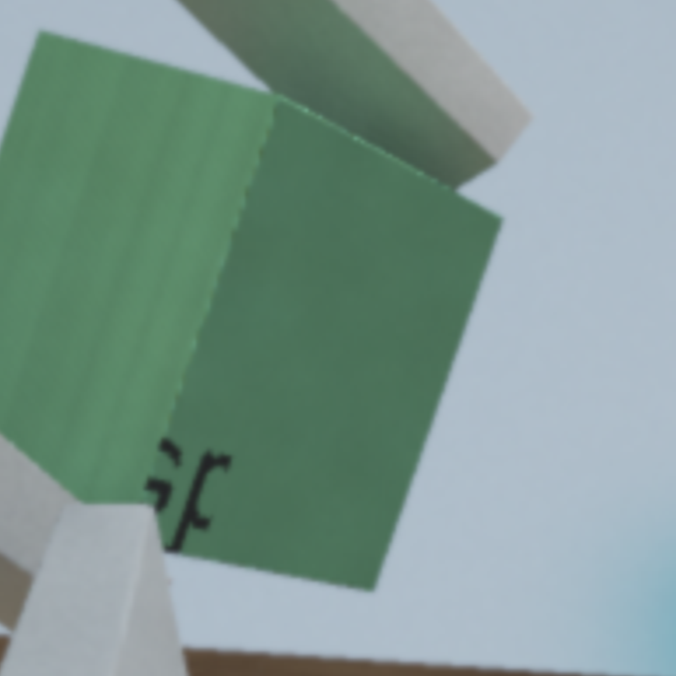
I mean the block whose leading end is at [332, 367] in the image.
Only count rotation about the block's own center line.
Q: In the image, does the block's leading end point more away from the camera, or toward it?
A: toward
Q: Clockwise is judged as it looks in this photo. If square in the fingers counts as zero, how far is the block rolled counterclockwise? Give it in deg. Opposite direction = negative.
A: 30
